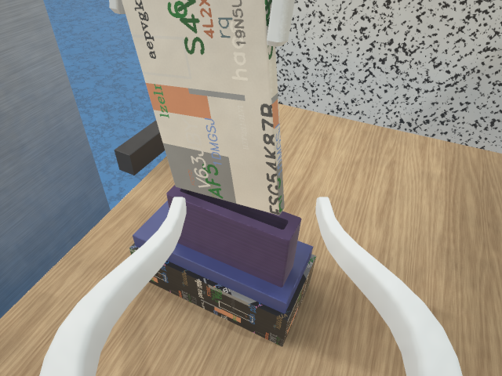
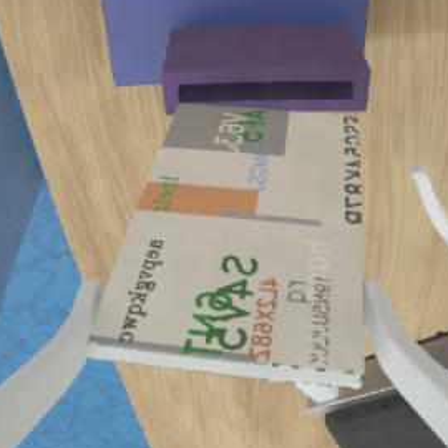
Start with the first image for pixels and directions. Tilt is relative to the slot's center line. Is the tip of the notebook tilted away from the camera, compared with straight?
No

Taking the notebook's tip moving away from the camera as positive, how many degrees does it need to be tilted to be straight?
4.0°

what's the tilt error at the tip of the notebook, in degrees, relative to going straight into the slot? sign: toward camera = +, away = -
+4.0°

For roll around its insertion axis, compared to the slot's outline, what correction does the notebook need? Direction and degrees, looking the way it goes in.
Counterclockwise 1.8°

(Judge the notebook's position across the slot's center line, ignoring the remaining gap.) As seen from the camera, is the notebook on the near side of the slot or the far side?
near

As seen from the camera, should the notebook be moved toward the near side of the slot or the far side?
far

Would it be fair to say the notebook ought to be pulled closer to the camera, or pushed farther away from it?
pushed

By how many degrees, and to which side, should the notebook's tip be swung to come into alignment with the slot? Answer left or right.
7.3 degrees, left

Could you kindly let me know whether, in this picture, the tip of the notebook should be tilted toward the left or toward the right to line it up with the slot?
The tip should be tilted toward the left.

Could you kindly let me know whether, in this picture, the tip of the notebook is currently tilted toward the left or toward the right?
The tip is tilted toward the right.

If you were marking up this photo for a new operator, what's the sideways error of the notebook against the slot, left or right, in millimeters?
Left, 3 mm

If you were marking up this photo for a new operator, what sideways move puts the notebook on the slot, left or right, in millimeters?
Right, 3 mm
